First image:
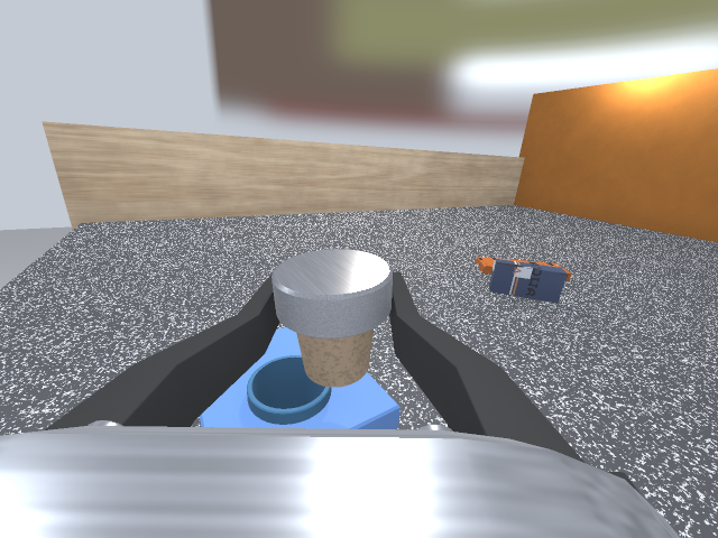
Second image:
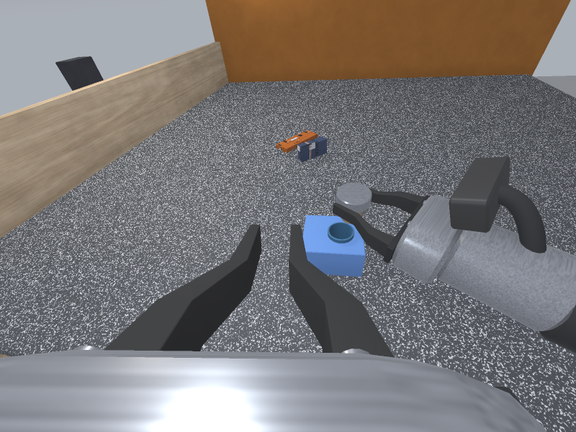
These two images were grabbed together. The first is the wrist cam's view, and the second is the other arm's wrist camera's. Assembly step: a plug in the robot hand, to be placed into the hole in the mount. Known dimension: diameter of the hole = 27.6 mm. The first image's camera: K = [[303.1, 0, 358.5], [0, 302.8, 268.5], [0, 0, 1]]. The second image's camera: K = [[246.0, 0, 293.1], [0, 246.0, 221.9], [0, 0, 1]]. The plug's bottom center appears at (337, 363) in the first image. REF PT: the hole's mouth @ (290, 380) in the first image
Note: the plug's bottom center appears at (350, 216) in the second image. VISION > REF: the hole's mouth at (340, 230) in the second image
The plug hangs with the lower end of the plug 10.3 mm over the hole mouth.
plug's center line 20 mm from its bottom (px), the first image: (334, 315)
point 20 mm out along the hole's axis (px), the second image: (341, 218)
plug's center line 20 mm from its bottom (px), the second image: (352, 204)
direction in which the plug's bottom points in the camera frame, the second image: [0.07, 0.68, 0.73]
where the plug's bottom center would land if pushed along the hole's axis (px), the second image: (350, 223)
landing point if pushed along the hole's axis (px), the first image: (336, 386)
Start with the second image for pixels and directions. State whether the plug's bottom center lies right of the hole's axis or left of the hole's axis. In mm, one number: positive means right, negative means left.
10
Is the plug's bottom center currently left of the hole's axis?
no
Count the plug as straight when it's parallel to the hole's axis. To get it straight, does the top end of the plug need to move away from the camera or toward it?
Away
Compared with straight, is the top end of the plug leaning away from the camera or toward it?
Toward
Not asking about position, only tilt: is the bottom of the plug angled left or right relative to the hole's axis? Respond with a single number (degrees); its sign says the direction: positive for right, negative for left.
-1
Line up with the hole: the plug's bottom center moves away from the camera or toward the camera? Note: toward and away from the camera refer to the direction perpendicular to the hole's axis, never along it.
toward
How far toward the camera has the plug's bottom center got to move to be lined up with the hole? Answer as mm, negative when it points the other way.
14
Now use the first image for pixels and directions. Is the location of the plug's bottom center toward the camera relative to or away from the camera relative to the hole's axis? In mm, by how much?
4 mm toward
